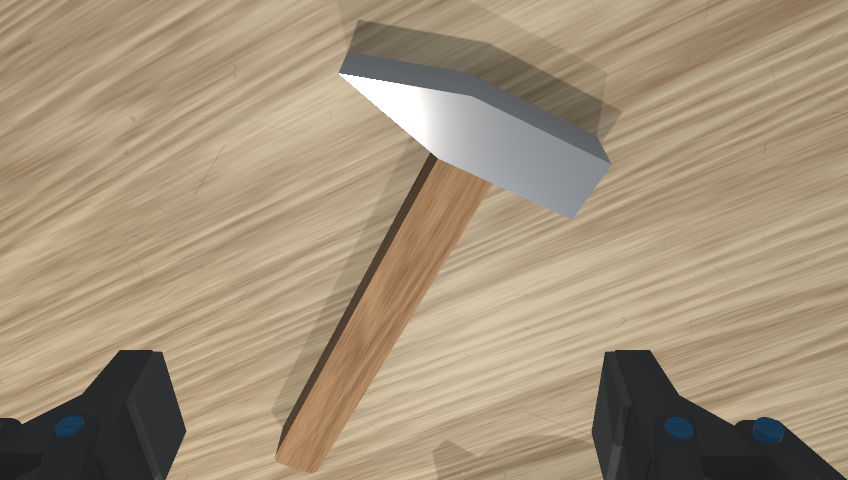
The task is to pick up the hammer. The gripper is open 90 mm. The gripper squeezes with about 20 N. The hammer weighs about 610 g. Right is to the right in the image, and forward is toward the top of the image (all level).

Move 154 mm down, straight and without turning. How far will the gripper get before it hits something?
About 134 mm

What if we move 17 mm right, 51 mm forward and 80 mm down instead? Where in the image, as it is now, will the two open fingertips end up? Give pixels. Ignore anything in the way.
(297, 51) and (624, 46)

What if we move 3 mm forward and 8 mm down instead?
(185, 355) and (591, 355)
